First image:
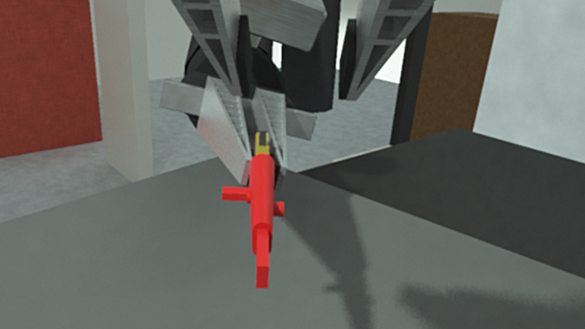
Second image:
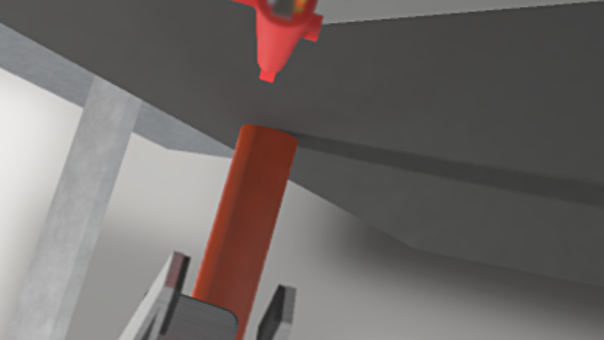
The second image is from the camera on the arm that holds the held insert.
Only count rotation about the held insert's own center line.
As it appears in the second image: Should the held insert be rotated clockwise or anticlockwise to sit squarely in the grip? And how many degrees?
13° anticlockwise

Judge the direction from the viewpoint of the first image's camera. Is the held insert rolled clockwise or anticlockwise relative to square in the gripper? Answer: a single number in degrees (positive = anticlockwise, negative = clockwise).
13

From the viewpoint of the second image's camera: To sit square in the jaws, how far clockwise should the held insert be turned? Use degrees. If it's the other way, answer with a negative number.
-13
